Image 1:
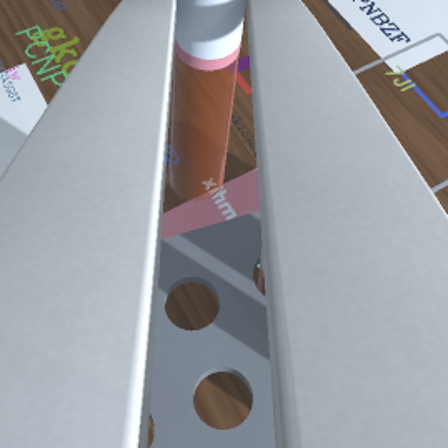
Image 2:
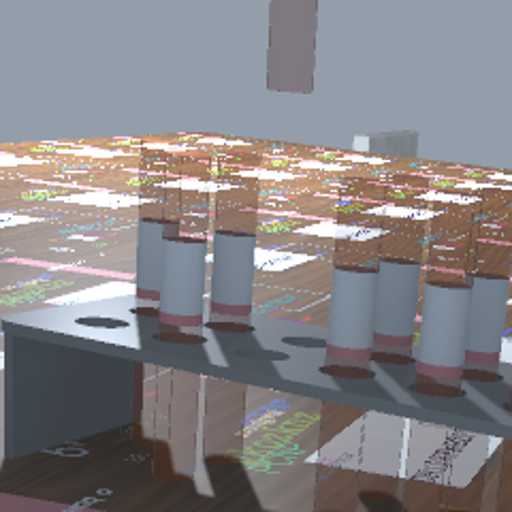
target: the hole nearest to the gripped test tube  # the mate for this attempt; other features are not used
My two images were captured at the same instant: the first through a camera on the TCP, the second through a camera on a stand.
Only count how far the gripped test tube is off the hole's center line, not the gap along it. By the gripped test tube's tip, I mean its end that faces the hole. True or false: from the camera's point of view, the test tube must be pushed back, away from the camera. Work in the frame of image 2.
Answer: False

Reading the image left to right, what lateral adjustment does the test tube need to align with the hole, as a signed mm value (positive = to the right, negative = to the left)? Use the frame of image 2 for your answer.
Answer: -2.5 mm

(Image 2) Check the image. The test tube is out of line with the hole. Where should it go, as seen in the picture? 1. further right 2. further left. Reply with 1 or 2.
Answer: 2
